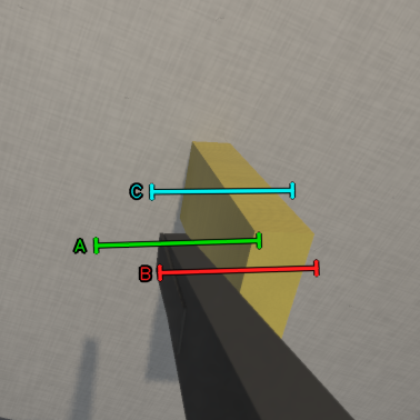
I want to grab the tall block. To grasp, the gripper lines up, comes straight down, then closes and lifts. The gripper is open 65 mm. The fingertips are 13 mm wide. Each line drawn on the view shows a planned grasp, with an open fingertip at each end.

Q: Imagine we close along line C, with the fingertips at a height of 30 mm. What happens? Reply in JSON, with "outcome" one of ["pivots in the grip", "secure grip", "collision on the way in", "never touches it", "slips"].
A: {"outcome": "secure grip"}
